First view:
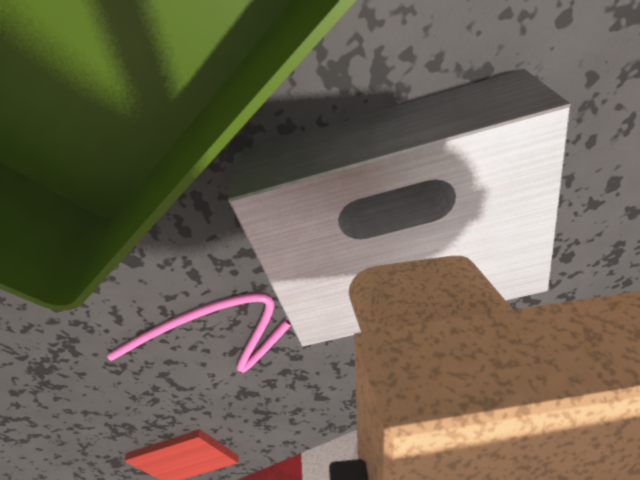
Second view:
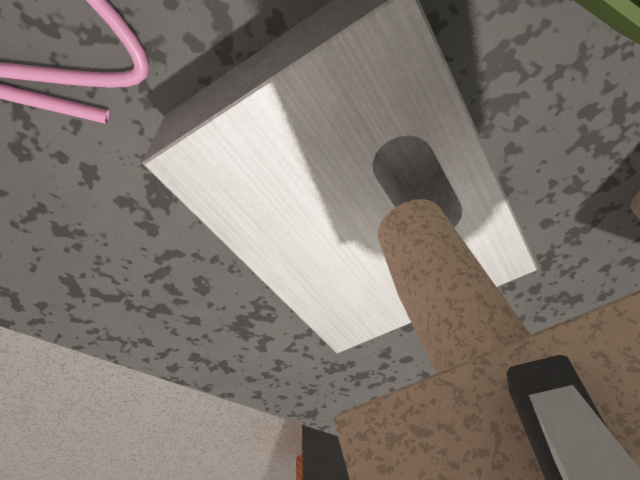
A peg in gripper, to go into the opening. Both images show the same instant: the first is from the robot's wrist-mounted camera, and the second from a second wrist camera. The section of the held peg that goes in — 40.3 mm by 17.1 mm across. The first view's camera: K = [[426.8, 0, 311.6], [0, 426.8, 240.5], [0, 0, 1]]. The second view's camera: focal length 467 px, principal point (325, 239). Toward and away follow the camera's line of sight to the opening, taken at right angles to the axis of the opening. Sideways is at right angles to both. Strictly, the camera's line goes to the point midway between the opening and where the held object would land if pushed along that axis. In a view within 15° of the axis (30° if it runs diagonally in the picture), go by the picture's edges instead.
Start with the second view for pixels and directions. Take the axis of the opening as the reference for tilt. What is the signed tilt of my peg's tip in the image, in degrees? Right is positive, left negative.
-9.7°
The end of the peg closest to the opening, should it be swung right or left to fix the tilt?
It should be swung right.
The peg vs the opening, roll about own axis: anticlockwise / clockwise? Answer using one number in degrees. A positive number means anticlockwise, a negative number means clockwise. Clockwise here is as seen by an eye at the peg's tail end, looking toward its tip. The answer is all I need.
-12.6
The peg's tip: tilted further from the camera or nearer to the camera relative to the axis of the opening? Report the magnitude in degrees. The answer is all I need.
nearer, 4.9 deg
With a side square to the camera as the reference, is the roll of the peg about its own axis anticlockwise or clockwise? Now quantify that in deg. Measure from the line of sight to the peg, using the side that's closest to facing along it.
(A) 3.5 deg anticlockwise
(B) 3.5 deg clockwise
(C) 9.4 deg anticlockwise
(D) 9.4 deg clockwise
D
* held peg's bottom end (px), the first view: (413, 283)
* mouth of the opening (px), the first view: (396, 210)
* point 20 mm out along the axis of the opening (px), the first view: (410, 248)
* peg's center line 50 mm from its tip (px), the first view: (494, 424)
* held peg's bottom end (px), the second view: (418, 257)
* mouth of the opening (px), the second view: (419, 190)
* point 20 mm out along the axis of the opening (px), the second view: (434, 231)
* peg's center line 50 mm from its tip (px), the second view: (522, 436)
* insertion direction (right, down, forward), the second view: [-0.05, -0.64, 0.77]
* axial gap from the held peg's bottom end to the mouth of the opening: 29.4 mm
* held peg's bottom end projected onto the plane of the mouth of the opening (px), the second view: (399, 194)
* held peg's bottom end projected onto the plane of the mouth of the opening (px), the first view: (392, 224)
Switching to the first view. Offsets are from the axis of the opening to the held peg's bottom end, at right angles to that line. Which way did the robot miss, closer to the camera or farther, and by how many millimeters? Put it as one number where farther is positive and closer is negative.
+5.5 mm
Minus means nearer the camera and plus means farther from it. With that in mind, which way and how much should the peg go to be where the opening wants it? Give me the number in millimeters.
-5.5 mm
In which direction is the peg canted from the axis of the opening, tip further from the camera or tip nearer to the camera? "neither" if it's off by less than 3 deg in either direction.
further
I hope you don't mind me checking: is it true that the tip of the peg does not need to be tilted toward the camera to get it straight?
No
